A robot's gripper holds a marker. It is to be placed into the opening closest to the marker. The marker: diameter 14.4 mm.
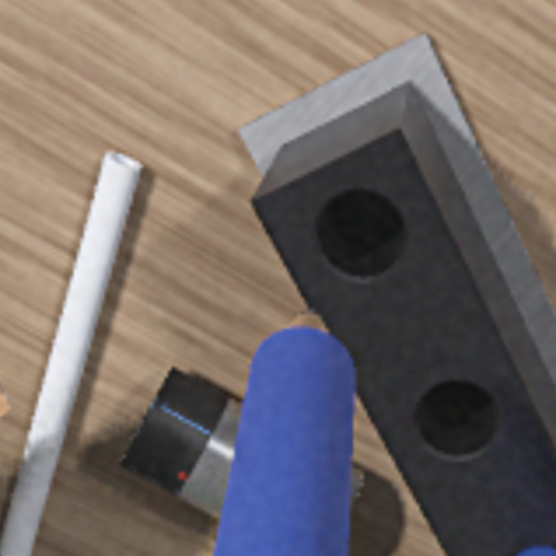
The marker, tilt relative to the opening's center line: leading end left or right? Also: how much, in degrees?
left, 4°
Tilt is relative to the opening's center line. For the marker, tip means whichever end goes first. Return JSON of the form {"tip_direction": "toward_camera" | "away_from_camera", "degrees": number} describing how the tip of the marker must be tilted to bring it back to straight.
{"tip_direction": "away_from_camera", "degrees": 2}
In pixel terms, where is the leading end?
(310, 311)
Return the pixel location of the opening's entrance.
(361, 236)
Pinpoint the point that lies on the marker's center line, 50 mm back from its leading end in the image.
(291, 470)
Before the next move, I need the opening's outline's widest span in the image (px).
88 px
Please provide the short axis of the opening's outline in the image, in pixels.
84 px
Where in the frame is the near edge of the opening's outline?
(373, 194)
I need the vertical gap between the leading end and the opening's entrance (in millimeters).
48 mm
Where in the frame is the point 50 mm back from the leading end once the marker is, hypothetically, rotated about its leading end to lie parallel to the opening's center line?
(267, 447)
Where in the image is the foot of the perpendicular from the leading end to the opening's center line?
(338, 323)
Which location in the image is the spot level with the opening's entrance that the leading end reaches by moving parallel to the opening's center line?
(338, 225)
